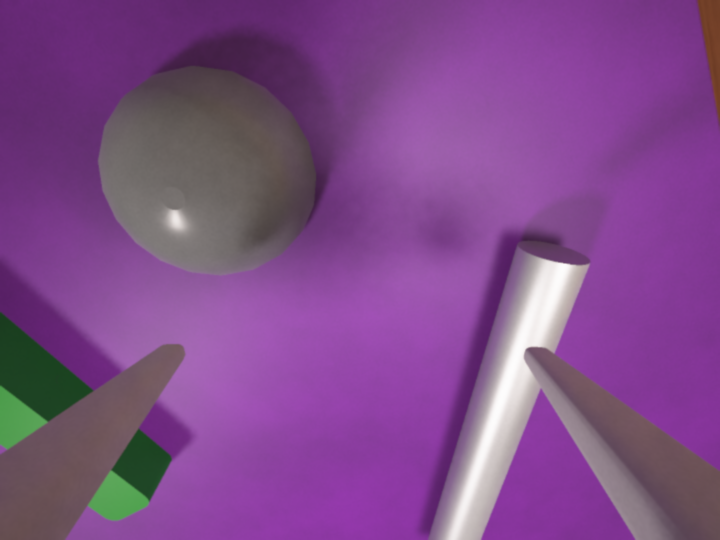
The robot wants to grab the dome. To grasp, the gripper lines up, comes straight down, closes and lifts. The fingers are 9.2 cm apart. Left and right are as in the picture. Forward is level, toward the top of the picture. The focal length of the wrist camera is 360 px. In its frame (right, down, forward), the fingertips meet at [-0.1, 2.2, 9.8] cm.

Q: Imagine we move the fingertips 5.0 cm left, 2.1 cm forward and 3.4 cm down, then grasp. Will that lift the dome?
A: No

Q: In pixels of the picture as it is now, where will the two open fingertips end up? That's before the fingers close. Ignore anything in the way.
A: [66, 237] and [344, 240]
